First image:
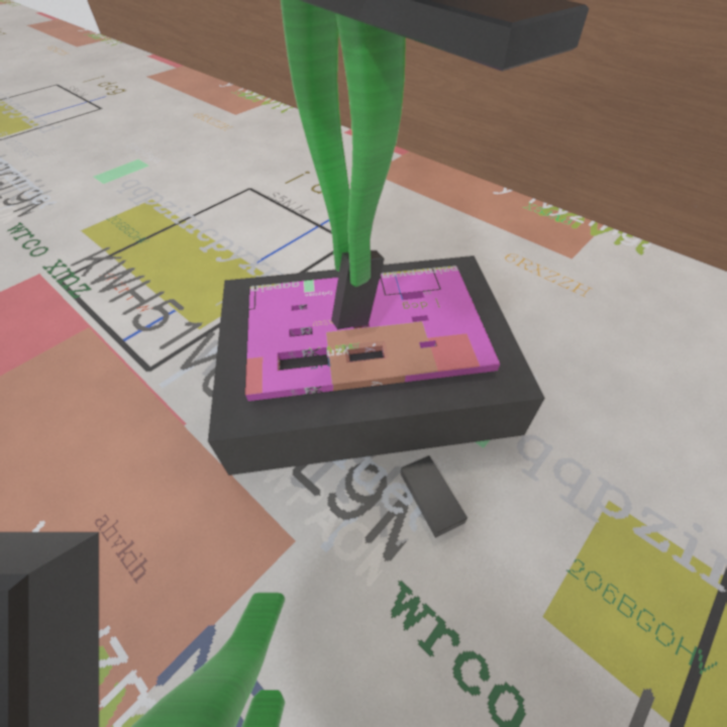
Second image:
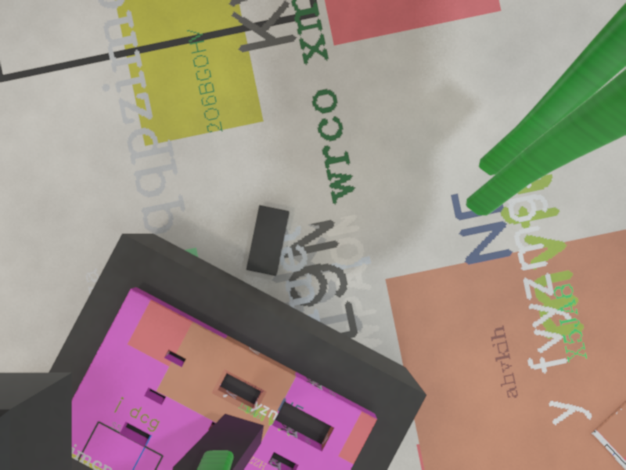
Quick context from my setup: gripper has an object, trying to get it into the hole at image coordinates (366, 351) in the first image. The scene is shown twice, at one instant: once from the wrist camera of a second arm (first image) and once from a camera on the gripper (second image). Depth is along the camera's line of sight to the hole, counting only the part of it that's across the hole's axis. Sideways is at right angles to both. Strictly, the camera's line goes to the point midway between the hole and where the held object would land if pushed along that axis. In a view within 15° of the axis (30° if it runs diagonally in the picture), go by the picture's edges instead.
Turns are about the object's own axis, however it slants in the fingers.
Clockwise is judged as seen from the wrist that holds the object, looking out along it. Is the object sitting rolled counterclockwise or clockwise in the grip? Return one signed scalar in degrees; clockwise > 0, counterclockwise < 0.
9
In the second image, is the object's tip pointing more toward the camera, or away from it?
Away
